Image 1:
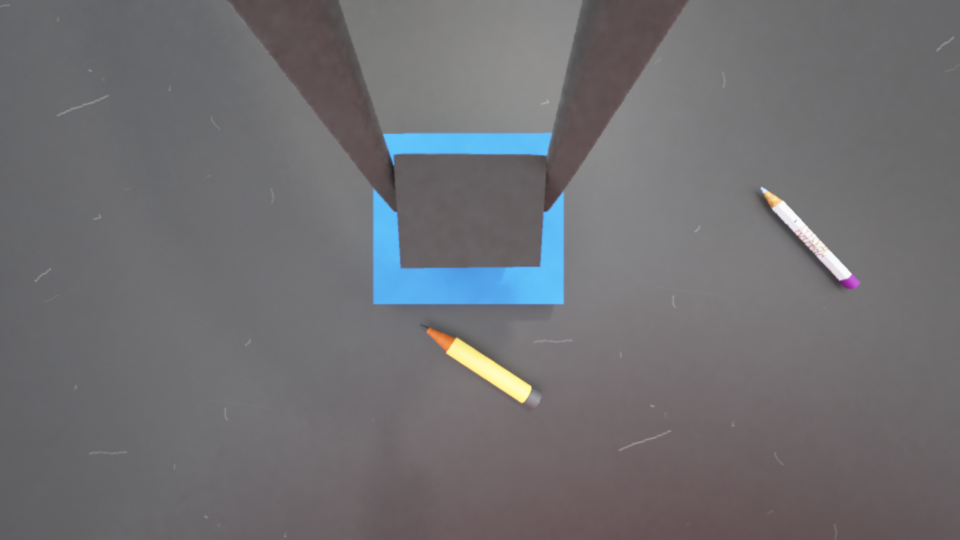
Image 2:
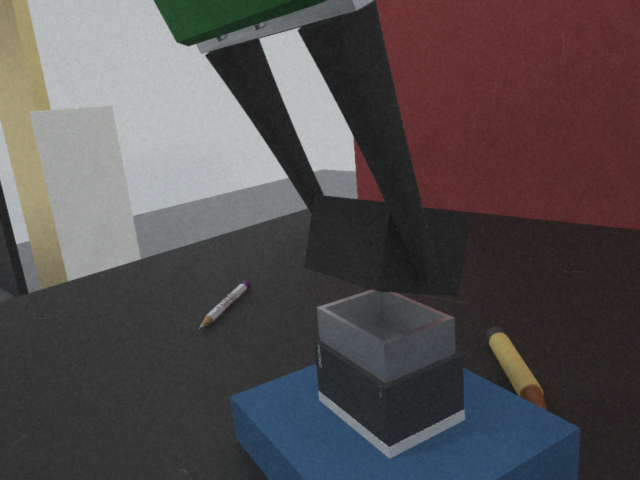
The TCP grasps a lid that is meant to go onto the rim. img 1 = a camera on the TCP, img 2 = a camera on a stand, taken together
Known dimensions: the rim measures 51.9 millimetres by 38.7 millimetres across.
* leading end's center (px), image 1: (468, 201)
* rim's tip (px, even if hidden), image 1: (464, 206)
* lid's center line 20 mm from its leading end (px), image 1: (469, 208)
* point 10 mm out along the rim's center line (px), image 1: (463, 202)
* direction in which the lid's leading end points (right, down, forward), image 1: [-0.06, -0.31, 0.95]
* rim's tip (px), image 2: (382, 312)
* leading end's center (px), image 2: (377, 280)
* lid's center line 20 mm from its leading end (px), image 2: (383, 236)
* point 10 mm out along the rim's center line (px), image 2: (381, 291)
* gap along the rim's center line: 0.0145 m
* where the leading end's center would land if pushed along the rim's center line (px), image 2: (379, 310)
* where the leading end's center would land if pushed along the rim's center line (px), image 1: (469, 206)
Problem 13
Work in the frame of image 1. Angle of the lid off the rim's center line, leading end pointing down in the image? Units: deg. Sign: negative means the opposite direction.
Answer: -17.7
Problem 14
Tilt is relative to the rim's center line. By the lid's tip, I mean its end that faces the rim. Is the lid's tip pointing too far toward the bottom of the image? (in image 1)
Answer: No
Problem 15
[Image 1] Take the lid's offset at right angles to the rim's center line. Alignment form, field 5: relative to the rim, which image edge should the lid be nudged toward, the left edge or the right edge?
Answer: Left edge
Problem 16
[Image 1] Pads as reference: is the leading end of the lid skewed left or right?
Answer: left
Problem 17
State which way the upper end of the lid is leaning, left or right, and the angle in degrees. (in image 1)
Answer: Right, 3.7 degrees
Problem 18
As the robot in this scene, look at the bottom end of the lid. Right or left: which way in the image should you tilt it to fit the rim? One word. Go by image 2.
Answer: right
